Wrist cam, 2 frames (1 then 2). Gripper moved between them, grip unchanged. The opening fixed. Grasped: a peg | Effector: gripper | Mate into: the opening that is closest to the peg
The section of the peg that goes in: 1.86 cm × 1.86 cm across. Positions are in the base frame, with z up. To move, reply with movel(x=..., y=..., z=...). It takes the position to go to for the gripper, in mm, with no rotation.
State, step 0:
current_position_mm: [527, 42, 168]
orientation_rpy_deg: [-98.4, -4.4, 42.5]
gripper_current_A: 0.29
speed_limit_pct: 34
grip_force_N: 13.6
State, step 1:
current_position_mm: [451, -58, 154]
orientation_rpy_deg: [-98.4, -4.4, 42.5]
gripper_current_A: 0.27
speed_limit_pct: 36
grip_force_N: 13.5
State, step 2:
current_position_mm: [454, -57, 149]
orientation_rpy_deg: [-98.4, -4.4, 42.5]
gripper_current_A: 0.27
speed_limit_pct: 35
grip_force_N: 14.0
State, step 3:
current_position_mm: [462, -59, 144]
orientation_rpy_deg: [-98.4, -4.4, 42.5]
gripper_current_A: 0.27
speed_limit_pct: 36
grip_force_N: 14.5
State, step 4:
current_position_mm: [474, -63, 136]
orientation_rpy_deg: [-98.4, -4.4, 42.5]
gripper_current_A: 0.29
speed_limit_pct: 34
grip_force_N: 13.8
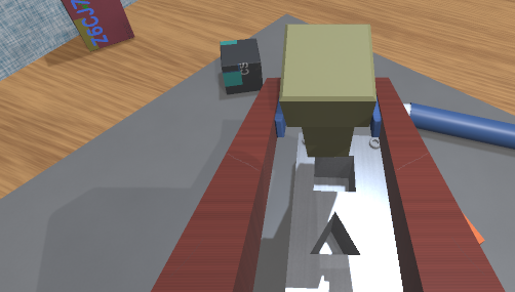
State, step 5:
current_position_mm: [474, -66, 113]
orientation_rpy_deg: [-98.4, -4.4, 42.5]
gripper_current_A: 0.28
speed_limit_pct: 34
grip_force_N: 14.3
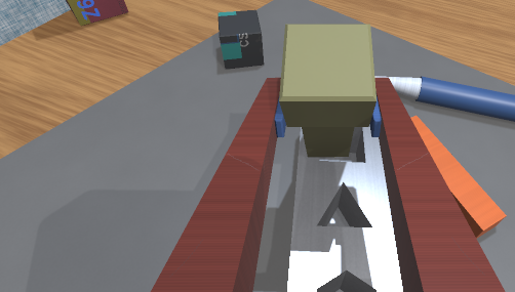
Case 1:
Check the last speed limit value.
34%
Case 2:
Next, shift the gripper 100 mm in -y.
movel(x=474, y=-166, z=113)
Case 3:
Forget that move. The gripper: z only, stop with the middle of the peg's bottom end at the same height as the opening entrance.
movel(x=474, y=-66, z=109)
